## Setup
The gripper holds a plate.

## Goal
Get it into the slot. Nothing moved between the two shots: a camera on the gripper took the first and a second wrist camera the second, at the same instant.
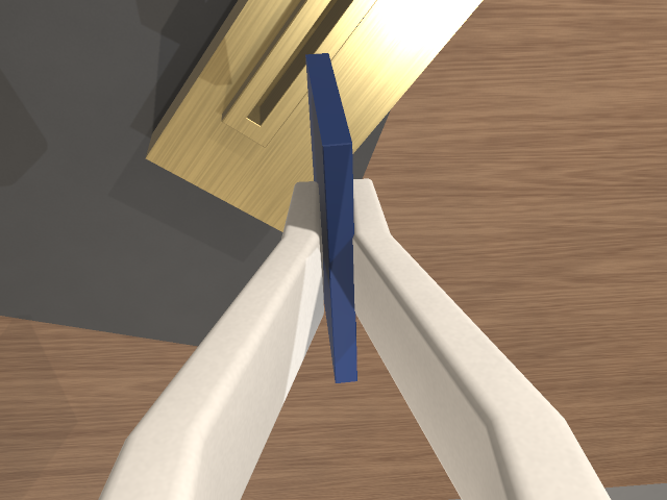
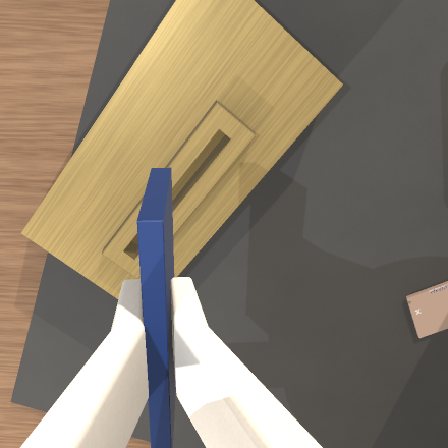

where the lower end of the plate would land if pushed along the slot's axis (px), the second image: (172, 195)
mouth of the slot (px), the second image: (174, 198)
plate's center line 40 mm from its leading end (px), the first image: (342, 281)
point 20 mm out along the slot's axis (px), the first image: (306, 77)
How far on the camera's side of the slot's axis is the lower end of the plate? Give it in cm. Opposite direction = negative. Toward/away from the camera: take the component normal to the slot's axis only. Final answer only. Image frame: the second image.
0.12
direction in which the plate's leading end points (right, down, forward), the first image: [-0.11, -0.62, 0.78]
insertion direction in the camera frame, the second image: [0.05, -0.52, 0.85]
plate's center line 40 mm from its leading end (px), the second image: (156, 356)
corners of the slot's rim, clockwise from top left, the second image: (219, 129), (231, 139), (134, 259), (123, 251)
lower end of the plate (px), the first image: (323, 174)
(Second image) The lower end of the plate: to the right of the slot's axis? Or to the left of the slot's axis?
left
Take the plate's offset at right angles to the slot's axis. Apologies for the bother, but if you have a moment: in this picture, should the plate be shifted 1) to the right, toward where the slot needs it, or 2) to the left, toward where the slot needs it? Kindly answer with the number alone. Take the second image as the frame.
1
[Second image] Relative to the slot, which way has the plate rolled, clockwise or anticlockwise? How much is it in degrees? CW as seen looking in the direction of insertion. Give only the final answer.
anticlockwise, 39°
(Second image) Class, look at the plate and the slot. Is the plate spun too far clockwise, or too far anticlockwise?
anticlockwise
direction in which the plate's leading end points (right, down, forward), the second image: [0.06, -0.51, 0.86]
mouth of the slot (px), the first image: (303, 53)
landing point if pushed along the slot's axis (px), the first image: (304, 57)
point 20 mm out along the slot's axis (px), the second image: (172, 215)
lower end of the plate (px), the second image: (165, 279)
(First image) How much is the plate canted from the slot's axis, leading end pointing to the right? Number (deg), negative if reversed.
0
